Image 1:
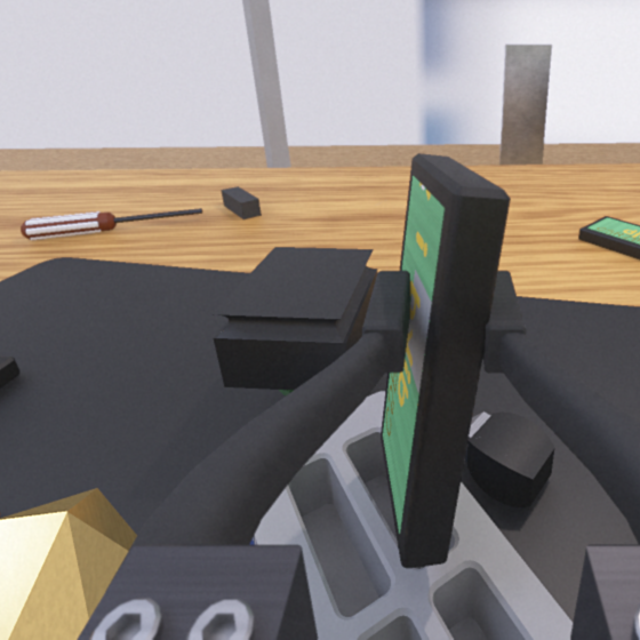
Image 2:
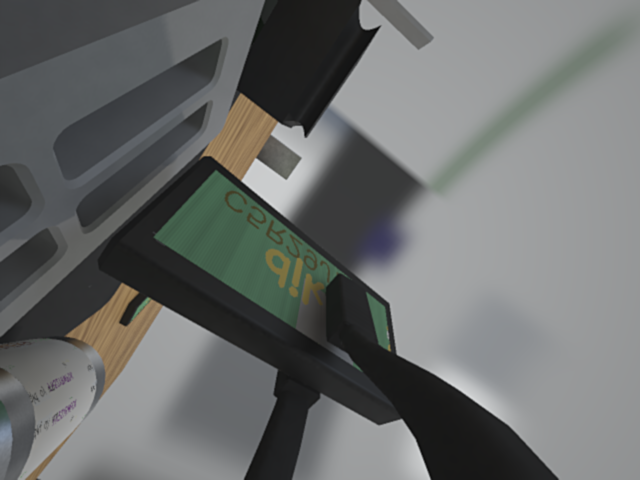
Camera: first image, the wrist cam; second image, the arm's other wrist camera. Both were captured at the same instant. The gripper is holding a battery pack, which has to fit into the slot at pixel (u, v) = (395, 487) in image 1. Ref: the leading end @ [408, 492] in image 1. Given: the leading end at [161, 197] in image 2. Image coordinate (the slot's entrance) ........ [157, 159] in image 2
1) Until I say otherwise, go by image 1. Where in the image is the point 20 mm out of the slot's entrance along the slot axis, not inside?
[391, 434]
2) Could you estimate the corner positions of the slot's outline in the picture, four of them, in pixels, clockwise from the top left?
[342, 444], [379, 427], [459, 541], [415, 570]
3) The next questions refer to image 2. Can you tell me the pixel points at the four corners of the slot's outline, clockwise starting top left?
[77, 205], [212, 100], [204, 131], [87, 233]
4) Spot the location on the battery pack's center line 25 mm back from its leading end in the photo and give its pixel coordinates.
[245, 257]
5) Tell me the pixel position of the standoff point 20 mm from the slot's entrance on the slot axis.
[226, 205]
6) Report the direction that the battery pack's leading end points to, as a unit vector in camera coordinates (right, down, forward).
[-0.71, -0.60, -0.37]
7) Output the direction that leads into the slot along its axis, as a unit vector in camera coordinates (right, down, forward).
[-0.80, -0.55, -0.22]
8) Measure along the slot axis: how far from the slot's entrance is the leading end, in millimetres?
7.2 mm
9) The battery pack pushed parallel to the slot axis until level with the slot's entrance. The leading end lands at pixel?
[132, 179]
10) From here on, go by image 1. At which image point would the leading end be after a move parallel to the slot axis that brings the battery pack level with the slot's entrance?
[409, 511]
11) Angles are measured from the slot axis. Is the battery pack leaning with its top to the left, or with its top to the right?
Top to the right
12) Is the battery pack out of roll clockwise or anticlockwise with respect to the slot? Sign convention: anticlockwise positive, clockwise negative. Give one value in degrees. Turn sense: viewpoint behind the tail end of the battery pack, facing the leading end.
-20
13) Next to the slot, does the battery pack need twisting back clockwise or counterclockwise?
counterclockwise
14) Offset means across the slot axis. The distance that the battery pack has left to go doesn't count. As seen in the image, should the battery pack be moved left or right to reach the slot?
Left
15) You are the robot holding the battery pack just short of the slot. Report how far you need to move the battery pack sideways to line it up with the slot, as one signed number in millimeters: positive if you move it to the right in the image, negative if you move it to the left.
-3.6 mm
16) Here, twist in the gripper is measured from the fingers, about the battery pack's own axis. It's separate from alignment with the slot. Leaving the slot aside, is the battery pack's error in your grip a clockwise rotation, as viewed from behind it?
No
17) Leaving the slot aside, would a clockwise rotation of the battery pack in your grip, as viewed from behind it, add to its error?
No
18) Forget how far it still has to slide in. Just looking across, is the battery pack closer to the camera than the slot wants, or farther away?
closer
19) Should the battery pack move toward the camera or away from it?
away
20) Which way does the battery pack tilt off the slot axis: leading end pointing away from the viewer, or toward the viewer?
toward
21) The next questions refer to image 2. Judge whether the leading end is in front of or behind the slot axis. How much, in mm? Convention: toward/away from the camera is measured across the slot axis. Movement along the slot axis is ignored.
4.4 mm in front
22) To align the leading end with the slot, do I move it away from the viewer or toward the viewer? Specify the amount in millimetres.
4.4 mm away
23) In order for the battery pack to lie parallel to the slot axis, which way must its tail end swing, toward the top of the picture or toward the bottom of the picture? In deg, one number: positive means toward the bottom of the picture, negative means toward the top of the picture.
-4
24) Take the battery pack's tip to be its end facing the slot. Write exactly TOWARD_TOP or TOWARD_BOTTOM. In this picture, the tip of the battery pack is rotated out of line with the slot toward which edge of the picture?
TOWARD_TOP
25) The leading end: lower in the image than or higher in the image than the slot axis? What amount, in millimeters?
7.2 mm lower
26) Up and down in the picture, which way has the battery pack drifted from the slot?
Down
